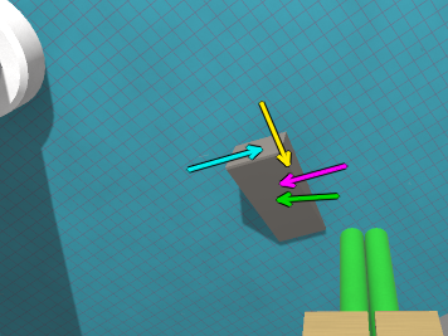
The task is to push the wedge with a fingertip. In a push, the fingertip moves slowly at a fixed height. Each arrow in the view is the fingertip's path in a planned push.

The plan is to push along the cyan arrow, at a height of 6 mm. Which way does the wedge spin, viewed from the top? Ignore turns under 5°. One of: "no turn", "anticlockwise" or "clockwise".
clockwise
